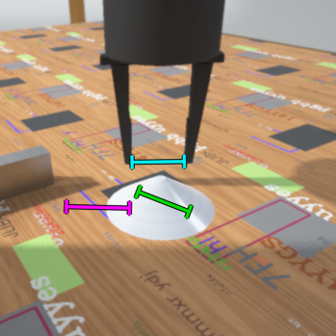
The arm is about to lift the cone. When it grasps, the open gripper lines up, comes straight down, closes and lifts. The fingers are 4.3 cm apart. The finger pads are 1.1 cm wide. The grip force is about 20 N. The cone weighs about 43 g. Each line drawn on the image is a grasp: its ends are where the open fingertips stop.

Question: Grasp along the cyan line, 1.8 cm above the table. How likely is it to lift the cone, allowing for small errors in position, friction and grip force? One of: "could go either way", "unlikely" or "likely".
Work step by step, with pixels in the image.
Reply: Open fingertips: (132, 162) and (184, 161)
Way in: clear.
Between the pads: nothing. They close 1.4 cm short of it.
Answer: unlikely
